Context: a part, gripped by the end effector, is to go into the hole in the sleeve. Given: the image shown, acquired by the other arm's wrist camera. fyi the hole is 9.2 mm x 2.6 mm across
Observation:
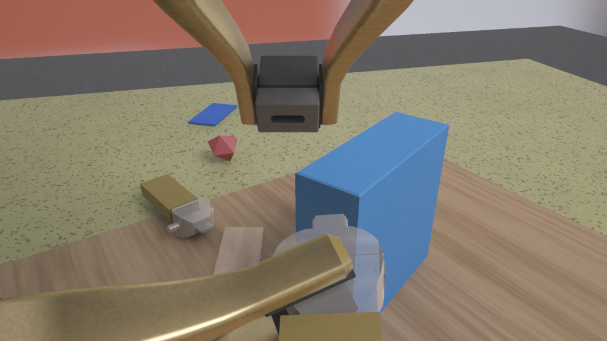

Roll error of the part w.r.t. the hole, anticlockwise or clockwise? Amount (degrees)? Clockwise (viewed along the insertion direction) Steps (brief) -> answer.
Across its tip, its midline runs from (315, 217) to (344, 215)
Matched to the hole, that would run from (315, 216) to (344, 217)
So it's rolled about 8° anticlockwise
Answer: 8° anticlockwise

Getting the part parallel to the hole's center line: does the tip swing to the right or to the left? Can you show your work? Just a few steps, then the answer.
Tip at (329, 216)
20 mm back along its center line: (330, 293)
If it were straight, that would be at (333, 294)
The difference has a component of 2.6 px to the left
At about 4.81 px/mm, that's 2.6 / 4.81 = 0.5 mm
Its tail end leans asin(0.5 / 20) = 1° that way, so its tip points to the right
Answer: Left

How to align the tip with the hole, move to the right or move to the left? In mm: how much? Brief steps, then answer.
Tip at (329, 216), hole at (287, 119)
Gap along the axis ≈ 28.0 mm
Pushed straight in, it lands at (325, 136)
Its miss has a component of 37.7 px to the right
Scale that way ≈ 3.63 px/mm
Offset = 37.7 / 3.63 = 10.4 mm
Answer: 10.4 mm left

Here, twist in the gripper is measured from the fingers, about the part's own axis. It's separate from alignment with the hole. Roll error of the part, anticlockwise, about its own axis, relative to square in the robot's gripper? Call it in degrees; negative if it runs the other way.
+1

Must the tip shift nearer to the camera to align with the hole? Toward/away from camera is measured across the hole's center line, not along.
Yes

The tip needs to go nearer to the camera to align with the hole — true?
Yes

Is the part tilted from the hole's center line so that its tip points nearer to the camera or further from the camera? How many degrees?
1° further

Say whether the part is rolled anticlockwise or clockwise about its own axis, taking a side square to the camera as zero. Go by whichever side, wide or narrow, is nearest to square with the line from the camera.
Anticlockwise

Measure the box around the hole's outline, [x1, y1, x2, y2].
[270, 115, 304, 122]

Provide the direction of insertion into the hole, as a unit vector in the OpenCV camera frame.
[0.00, -0.74, 0.67]
